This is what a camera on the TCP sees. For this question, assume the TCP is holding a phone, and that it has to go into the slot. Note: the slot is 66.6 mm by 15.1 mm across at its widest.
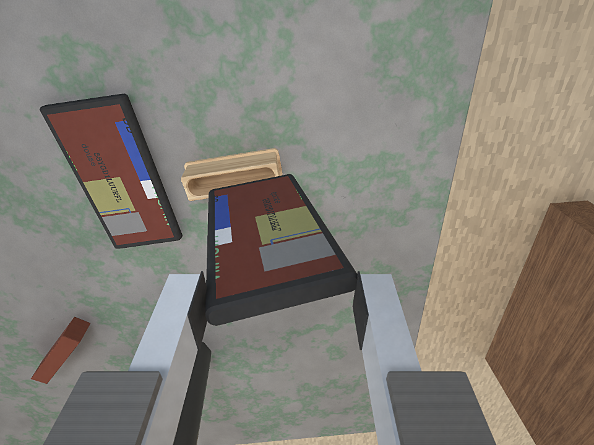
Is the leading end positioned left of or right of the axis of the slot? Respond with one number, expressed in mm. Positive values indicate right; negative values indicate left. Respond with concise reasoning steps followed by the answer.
Leading end at x=252, y=187, slot at x=231, y=182
Gap along the axis ≈ 17.1 mm
Pushed straight in, it lands at x=253, y=176
Its miss has a component of 20.8 px right
Scale that way ≈ 1.35 px/mm
Offset = 20.8 / 1.35 = 15.4 mm
So: 15.4
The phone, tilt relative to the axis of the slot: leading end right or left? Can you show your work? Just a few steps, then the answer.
Leading end at x=252, y=187
50 mm back along its center line: x=261, y=217
If it were straight, that would be at x=248, y=227
The difference has a component of 10.9 px right
At about 1.72 px/mm, that's 10.9 / 1.72 = 6.3 mm
Its tail end leans asin(6.3 / 50) = 7° that way, so its leading end points left
So: left
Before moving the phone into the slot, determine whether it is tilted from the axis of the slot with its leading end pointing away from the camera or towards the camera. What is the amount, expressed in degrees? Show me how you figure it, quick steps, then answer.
Leading end at x=252, y=187
50 mm back along its center line: x=261, y=217
If it were straight, that would be at x=248, y=227
The difference has a component of 10.7 px towards the camera
At about 1.42 px/mm, that's 10.7 / 1.42 = 7.5 mm
Its tail end leans asin(7.5 / 50) = 9° that way, so its leading end points away from the camera
So: 9° away
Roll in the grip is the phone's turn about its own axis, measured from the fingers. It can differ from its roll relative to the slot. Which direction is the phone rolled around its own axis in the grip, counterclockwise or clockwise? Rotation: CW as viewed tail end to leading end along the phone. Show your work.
Across its leading end, its midline runs from x=211, y=195 to x=292, y=179
Square in the fingers, that would run from x=210, y=190 to x=292, y=184
So it's rolled about 7° counterclockwise
So: counterclockwise
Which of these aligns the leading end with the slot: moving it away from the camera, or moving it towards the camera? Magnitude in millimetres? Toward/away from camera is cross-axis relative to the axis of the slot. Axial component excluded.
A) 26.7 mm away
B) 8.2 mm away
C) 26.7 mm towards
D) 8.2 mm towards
B
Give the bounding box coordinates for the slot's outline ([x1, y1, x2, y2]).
[185, 166, 276, 197]
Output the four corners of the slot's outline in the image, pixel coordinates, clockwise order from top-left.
x=185, y=180, x=272, y=166, x=276, y=184, x=191, y=197
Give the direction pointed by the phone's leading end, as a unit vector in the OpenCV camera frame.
[-0.22, -0.44, 0.87]
